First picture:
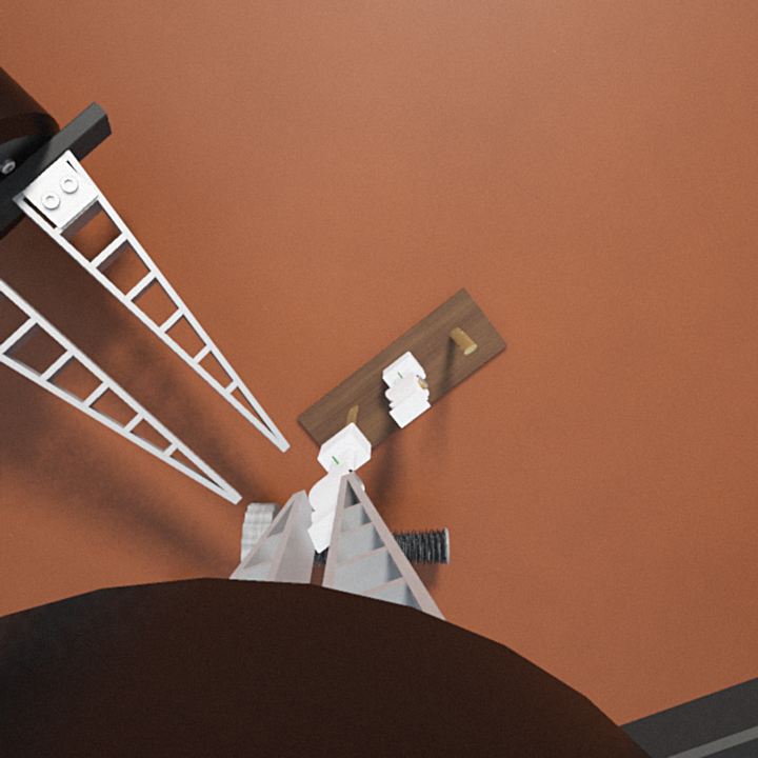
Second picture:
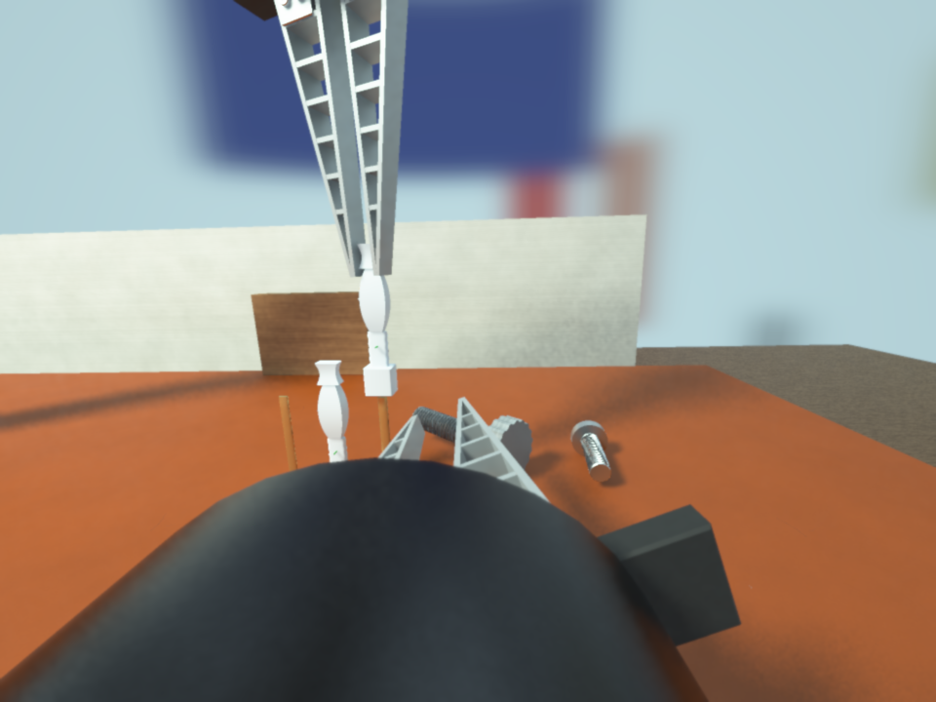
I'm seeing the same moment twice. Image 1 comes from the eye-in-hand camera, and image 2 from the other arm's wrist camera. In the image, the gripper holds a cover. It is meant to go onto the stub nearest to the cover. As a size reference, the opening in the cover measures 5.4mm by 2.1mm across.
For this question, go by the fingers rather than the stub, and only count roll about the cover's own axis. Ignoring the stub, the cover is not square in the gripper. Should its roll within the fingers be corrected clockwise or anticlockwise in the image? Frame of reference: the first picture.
Clockwise
